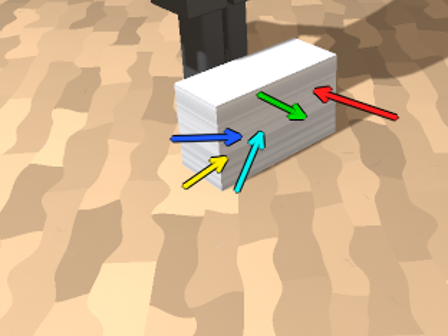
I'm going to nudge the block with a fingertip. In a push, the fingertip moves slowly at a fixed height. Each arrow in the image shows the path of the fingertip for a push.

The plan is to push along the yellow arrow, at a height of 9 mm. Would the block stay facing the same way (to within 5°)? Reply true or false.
true
